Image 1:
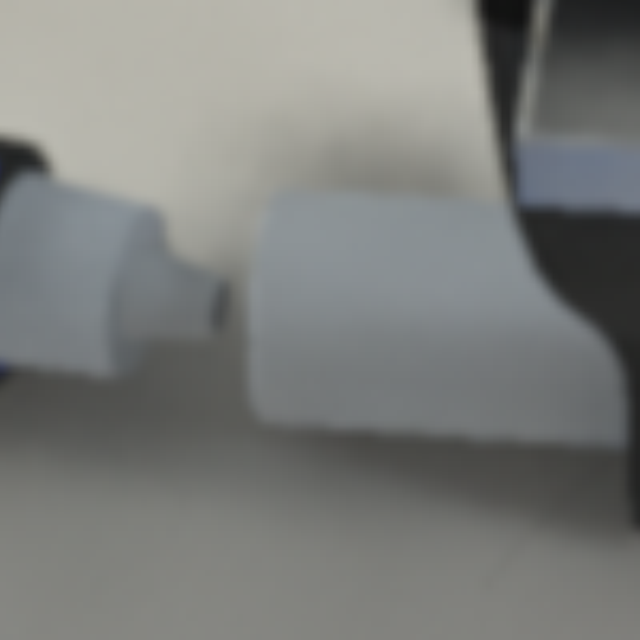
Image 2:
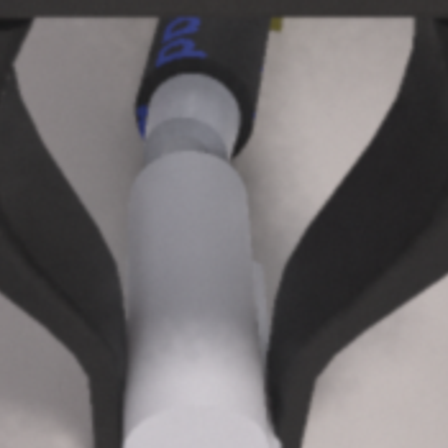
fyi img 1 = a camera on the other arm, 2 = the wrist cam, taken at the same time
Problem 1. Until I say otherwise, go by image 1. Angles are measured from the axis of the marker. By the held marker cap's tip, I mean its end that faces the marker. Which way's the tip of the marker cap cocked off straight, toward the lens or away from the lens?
Toward
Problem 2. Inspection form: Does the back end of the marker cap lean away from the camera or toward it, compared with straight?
The back end leans 6° away from the camera.
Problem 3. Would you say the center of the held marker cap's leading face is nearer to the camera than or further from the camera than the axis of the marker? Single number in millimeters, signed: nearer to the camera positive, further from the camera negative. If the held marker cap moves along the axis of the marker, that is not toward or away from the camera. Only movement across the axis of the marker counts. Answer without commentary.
-1.8
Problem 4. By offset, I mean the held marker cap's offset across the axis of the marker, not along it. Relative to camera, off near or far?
Far
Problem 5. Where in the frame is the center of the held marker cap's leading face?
(269, 305)
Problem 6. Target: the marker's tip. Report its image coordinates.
(221, 306)
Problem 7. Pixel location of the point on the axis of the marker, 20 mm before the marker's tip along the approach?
(465, 352)
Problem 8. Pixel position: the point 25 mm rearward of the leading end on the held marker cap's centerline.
(585, 324)
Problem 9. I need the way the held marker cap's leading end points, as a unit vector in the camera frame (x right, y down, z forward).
[-0.98, -0.05, 0.18]
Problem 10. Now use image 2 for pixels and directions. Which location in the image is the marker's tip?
(179, 184)
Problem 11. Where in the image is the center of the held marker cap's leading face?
(187, 203)
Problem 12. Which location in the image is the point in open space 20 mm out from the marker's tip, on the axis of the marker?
(160, 269)
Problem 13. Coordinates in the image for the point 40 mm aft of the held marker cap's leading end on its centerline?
(194, 394)
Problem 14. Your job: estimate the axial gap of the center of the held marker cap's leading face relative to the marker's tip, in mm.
3.3 mm
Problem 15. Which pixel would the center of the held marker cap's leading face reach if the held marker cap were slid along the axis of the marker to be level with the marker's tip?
(190, 189)
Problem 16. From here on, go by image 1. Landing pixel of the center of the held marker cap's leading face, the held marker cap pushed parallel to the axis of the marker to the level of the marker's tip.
(229, 297)
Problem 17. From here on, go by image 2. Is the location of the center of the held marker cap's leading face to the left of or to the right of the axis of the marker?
right
